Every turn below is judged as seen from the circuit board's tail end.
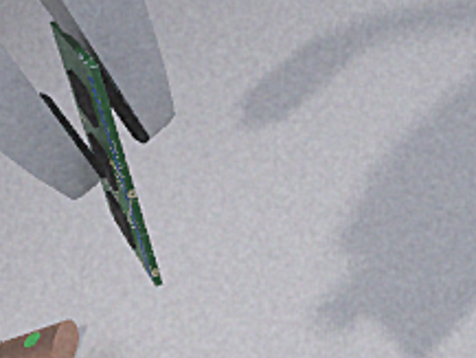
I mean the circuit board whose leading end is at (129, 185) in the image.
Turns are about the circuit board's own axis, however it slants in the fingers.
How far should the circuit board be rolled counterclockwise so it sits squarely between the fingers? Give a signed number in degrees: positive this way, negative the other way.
-18
